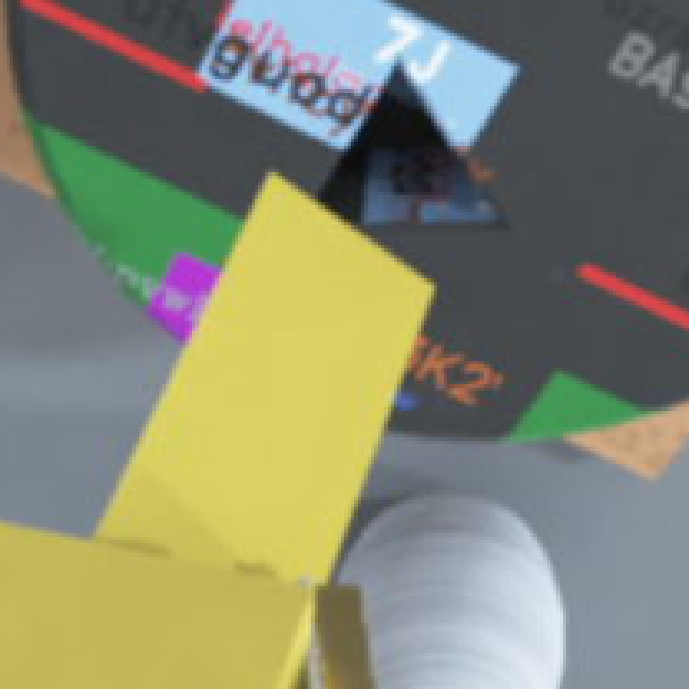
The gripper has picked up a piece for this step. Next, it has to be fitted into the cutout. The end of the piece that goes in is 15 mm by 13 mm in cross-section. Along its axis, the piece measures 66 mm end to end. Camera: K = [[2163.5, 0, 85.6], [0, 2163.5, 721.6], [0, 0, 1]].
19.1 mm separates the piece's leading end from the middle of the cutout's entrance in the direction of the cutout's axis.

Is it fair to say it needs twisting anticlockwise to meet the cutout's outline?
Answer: No

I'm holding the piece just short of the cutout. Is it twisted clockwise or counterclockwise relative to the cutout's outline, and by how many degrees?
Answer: Counterclockwise, 24 degrees.
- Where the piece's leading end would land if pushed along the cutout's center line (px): [339, 144]
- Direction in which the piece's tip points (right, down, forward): [0.31, -0.69, 0.65]

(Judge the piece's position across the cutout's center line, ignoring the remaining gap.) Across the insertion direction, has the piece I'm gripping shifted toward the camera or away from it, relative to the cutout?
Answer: It has shifted toward the camera.

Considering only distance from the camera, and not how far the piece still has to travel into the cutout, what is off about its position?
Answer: It is too close to the camera

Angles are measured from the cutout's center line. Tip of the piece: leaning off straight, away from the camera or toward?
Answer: Toward

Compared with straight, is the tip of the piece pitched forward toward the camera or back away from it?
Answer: The tip is pitched forward toward the camera.

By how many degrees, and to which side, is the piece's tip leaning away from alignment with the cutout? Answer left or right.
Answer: 10 degrees, right

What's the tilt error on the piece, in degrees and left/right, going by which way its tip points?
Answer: 10° right
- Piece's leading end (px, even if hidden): [323, 262]
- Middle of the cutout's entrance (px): [397, 173]
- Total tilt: 10°
